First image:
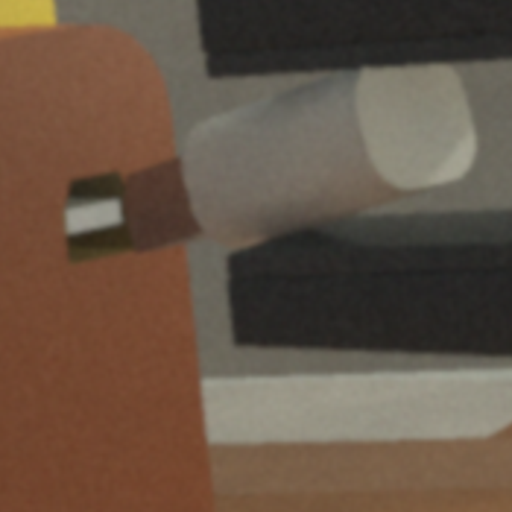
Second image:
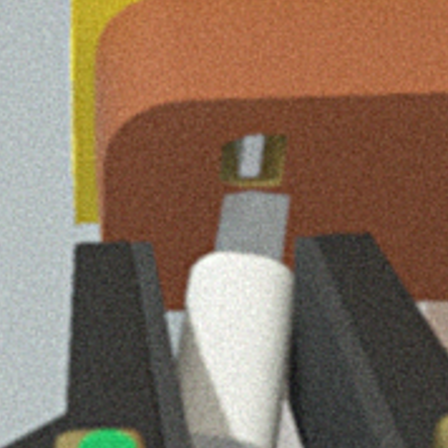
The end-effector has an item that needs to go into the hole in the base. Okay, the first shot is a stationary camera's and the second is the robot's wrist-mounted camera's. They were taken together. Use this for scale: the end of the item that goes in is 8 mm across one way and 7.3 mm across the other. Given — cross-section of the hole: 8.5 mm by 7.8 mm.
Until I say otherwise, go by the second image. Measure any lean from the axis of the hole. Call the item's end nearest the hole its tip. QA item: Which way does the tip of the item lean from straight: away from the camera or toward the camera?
The tip leans 2.9° away from the camera.
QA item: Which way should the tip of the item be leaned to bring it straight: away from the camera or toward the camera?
The tip should be leaned 2.9° toward the camera.
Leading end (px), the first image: [157, 209]
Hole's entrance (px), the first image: [99, 216]
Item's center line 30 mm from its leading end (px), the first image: [368, 136]
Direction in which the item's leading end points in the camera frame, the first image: [-0.58, 0.18, 0.80]
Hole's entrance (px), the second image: [252, 161]
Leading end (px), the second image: [254, 214]
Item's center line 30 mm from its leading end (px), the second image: [223, 421]
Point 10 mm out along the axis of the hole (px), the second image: [263, 221]
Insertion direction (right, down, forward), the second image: [-0.07, -0.78, 0.62]
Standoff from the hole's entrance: 9 mm
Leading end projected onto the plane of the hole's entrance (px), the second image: [245, 162]
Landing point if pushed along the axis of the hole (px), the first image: [97, 207]
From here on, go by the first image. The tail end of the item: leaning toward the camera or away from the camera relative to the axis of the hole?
Toward
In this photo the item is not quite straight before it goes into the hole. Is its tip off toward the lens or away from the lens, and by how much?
Away from the lens, 2.4°
